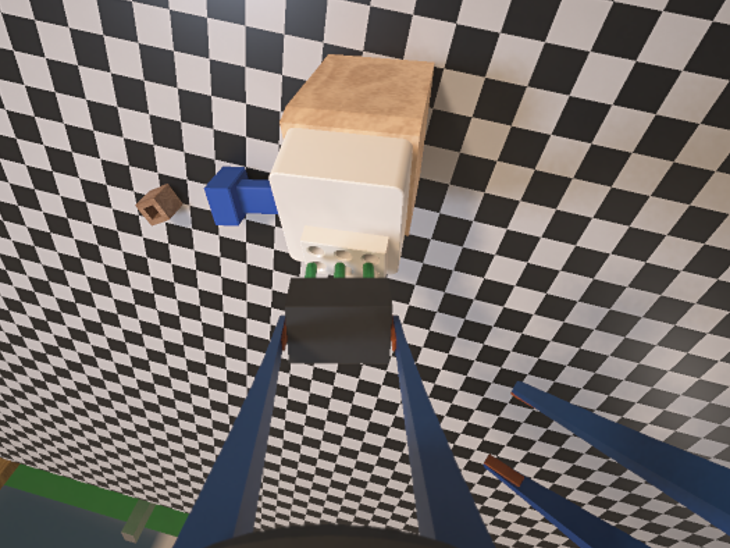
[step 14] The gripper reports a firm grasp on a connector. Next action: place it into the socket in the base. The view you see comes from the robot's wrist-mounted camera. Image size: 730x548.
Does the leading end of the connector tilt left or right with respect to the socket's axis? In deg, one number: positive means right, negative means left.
-6
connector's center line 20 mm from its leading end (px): (339, 304)
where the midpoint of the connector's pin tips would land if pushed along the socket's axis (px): (343, 264)
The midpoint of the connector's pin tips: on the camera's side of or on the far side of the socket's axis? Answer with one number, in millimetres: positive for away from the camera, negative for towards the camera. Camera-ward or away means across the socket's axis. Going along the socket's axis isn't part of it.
+1
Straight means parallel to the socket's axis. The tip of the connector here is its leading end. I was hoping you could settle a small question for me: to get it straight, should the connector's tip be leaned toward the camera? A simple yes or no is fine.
Yes
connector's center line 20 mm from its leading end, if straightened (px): (329, 320)
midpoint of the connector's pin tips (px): (340, 279)
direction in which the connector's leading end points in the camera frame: [0.00, -0.46, 0.89]
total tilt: 32°
